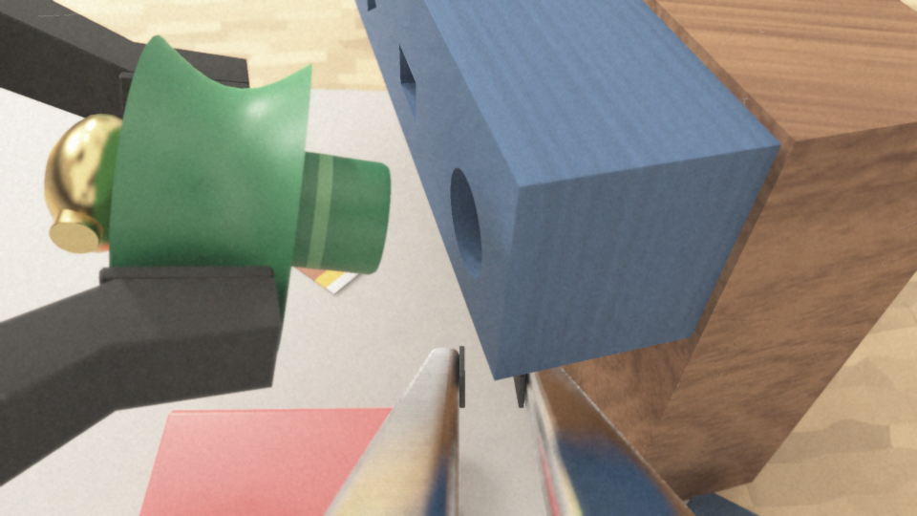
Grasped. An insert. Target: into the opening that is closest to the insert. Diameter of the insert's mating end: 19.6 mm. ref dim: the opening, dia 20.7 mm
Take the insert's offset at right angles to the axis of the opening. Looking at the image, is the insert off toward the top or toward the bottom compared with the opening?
It's off toward the top of the image.
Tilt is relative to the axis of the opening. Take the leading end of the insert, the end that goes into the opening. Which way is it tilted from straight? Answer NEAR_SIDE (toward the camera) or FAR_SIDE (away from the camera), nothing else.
FAR_SIDE
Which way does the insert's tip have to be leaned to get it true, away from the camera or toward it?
Toward
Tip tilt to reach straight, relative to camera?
3.0° toward the camera.
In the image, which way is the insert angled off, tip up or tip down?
Tip down
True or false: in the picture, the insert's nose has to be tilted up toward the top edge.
True
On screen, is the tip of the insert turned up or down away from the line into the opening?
down
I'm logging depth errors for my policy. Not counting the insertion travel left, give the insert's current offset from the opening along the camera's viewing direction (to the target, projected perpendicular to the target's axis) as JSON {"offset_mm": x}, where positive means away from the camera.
{"offset_mm": -4.2}
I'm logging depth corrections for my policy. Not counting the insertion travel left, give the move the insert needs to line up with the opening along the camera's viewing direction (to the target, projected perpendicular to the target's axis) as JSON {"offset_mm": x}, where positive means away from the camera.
{"offset_mm": 4.2}
